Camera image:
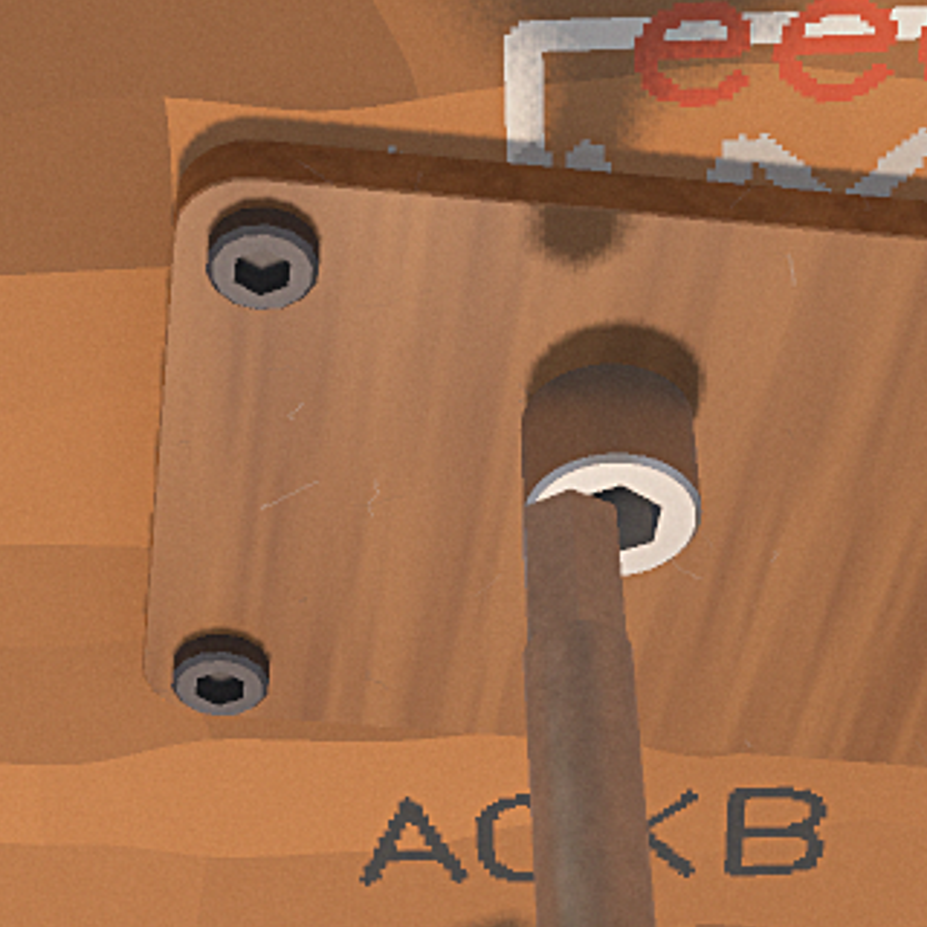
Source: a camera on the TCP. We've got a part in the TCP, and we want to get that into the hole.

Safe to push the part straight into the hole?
No. Turn the part 7 degrees clockwise, as seen from its rear end. Shift the part 2.6 mm to the right and 9.1 mm away from the viewer. Then slide it straight in.
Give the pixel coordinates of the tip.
[568, 518]
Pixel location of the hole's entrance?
[613, 520]
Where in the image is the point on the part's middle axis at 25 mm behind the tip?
[593, 884]
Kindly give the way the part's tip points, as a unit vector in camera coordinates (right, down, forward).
[-0.02, -0.73, 0.69]
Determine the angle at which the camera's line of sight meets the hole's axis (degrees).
47 degrees
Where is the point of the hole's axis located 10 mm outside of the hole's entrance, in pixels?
[620, 644]
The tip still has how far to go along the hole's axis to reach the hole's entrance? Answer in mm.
8.1 mm
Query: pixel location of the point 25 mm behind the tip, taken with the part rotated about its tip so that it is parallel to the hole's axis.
[585, 875]
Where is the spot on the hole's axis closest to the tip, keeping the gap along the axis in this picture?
[619, 620]
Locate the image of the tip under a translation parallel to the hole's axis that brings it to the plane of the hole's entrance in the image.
[563, 419]
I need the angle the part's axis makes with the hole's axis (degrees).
2 degrees
